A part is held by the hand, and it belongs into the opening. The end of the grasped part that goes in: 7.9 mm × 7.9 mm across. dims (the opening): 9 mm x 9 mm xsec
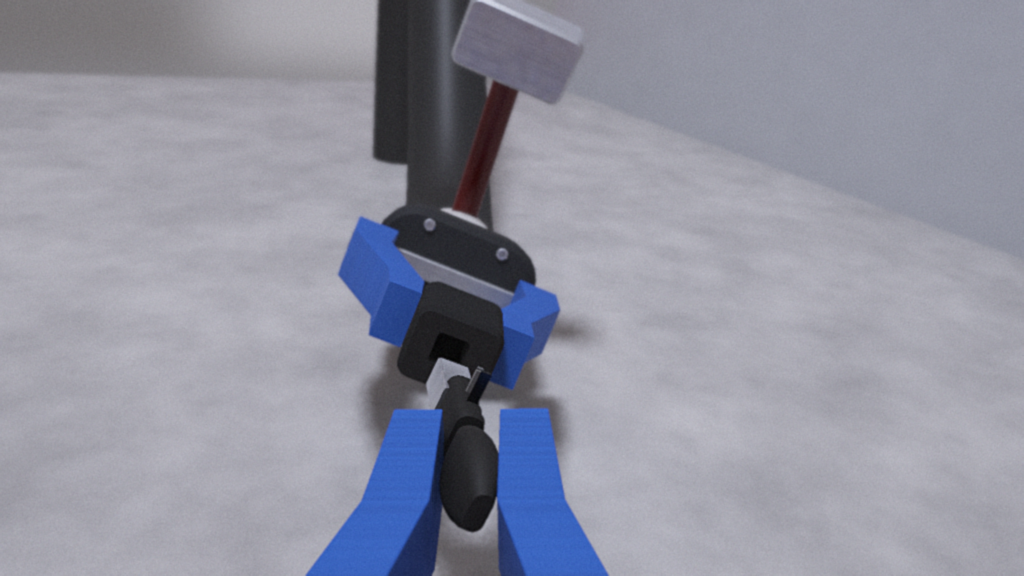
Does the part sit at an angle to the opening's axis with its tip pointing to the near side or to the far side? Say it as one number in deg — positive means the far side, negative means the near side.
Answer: -2
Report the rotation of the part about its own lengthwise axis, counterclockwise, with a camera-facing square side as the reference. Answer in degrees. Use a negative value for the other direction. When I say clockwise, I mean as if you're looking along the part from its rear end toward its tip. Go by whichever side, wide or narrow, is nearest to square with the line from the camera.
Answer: -36
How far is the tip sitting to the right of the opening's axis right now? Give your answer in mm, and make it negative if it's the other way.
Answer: 0.4
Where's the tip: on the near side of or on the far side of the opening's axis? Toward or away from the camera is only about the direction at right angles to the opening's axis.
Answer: near side
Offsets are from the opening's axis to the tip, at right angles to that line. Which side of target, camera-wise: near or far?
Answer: Near.
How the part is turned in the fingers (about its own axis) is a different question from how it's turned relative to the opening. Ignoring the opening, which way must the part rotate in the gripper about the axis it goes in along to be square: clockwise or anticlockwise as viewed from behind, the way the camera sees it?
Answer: anticlockwise
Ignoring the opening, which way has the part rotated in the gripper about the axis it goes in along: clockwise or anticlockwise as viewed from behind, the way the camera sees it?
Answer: clockwise
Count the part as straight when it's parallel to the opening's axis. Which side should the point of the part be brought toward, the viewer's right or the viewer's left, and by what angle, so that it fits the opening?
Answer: The viewer's right, 9°
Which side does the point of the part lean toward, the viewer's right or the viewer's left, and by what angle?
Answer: The viewer's left, 9°
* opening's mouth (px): (448, 352)
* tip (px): (447, 376)
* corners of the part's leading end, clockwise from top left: (438, 356), (469, 367), (455, 395), (425, 385)
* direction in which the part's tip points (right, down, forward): [-0.18, -0.33, 0.93]
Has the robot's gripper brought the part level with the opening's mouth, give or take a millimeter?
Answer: no
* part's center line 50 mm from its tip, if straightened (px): (432, 485)
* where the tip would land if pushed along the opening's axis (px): (451, 345)
